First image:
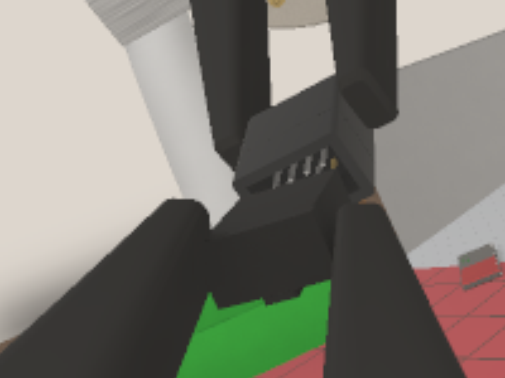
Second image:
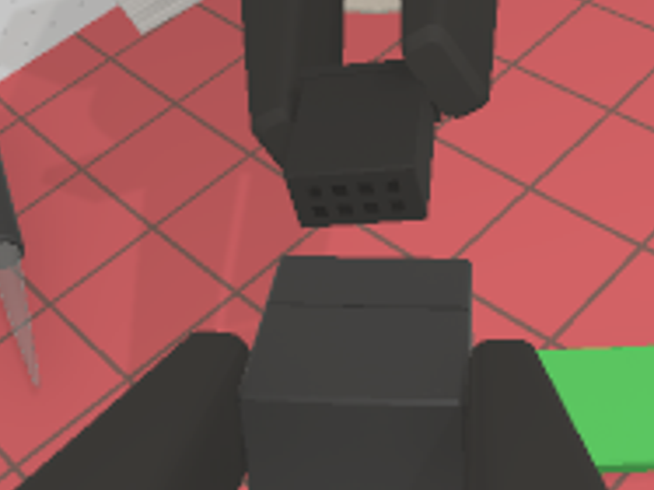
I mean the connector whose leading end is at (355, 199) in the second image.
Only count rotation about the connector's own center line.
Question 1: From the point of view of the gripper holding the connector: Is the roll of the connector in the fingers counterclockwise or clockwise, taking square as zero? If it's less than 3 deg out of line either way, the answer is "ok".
Counterclockwise
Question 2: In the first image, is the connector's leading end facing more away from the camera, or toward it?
Away
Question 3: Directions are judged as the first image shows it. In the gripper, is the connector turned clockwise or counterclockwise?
Counterclockwise
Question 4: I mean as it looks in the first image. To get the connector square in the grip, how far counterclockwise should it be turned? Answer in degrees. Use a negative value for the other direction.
-21.4
